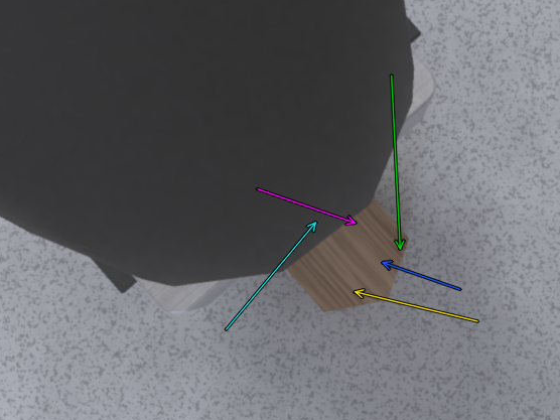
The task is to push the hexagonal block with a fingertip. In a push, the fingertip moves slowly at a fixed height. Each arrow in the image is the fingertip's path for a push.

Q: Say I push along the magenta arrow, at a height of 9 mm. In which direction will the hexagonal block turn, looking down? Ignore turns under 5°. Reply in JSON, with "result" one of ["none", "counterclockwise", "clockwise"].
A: {"result": "clockwise"}
